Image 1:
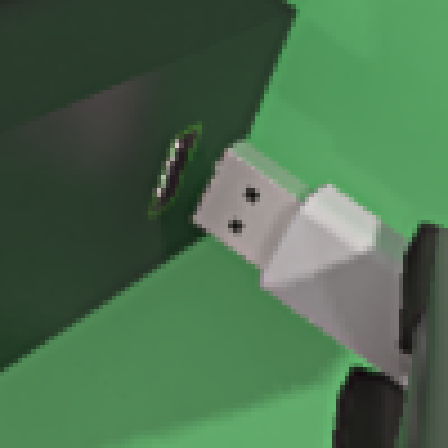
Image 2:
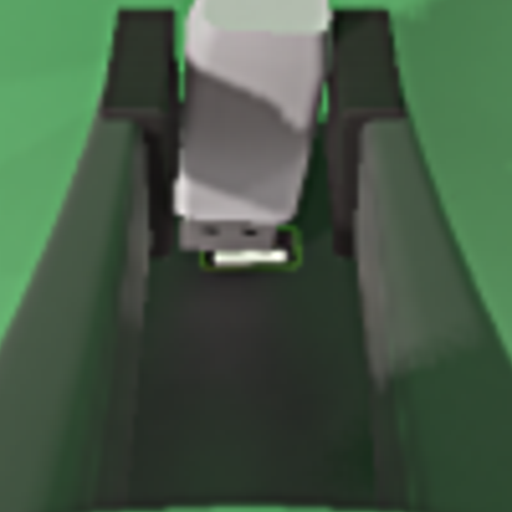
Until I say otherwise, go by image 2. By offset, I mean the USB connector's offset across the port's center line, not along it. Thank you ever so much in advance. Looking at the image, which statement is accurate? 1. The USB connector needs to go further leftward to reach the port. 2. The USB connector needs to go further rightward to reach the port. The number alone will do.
2

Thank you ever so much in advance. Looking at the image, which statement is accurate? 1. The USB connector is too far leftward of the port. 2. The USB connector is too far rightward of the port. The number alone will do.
1

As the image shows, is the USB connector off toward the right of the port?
No

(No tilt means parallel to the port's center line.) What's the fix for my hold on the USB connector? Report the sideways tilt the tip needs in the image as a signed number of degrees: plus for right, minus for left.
3°

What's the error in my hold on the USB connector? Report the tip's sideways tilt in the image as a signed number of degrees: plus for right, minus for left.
-3°

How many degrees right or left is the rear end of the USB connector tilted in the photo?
3° right.

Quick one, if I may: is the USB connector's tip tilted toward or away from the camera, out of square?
Toward

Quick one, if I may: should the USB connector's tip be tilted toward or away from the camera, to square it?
Away

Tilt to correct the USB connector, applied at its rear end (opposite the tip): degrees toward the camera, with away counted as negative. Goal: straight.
2°

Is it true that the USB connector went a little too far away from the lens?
No

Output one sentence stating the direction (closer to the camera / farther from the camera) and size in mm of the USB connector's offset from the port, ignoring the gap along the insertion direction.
The USB connector is 1.7 mm closer to the camera.

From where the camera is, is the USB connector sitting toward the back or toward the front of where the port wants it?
front
